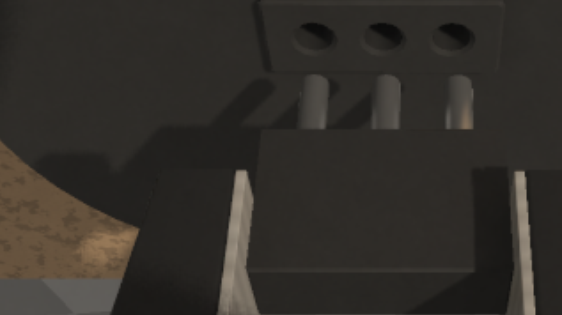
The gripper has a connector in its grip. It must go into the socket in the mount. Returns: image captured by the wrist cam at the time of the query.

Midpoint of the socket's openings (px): (382, 40)
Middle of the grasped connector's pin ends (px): (386, 84)
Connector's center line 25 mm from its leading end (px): (381, 276)
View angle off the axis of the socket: 45.7°
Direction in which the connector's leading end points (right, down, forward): [0.00, -0.84, 0.54]
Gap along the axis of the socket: 6.9 mm
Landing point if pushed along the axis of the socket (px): (387, 39)
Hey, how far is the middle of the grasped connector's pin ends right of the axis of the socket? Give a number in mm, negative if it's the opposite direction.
0.5
